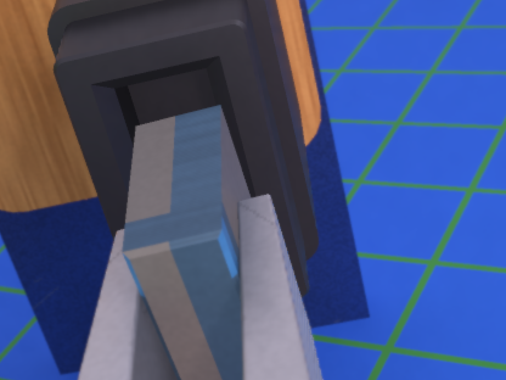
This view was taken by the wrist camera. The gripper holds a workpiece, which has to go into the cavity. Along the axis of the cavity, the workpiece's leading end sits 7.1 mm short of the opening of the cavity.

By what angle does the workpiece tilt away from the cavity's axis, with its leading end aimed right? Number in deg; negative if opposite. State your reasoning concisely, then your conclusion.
Leading end at [212, 209]
20 mm back along its center line: [212, 331]
If it were straight, that would be at [211, 322]
The difference has a component of 1.1 px right
At about 10.44 px/mm, that's 1.1 / 10.44 = 0.1 mm
Its tail end leans asin(0.1 / 20) = 0° that way
Answer: 0
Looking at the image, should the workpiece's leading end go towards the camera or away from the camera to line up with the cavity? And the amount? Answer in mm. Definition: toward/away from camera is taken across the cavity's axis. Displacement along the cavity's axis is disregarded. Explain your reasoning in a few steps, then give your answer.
Leading end at [212, 209], cavity at [189, 188]
Gap along the axis ≈ 7.1 mm
Pushed straight in, it lands at [212, 176]
Its miss has a component of 12.6 px towards the camera
Scale that way ≈ 7.29 px/mm
Offset = 12.6 / 7.29 = 1.7 mm
Answer: away, 1.7 mm
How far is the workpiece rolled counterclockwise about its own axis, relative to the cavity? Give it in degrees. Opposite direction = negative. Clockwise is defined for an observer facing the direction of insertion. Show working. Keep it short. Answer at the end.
Across its leading end, its midline runs from [177, 217] to [247, 201]
Matched to the cavity, that would run from [177, 216] to [248, 202]
So it's rolled about 2° counterclockwise
Answer: 2
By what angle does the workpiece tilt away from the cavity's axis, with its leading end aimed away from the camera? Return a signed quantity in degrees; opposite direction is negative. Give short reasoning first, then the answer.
Leading end at [212, 209]
20 mm back along its center line: [212, 331]
If it were straight, that would be at [211, 322]
The difference has a component of 9.1 px away from the camera
At about 8.14 px/mm, that's 9.1 / 8.14 = 1.1 mm
Its tail end leans asin(1.1 / 20) = 3° that way, so its leading end points towards the camera
Answer: -3
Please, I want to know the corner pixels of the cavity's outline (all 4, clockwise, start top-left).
[112, 96], [206, 75], [258, 271], [175, 287]
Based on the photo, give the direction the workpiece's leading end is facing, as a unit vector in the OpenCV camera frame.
[0.00, -0.60, 0.80]
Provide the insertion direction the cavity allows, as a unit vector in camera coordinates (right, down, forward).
[0.00, -0.56, 0.83]
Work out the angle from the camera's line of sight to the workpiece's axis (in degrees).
36 deg
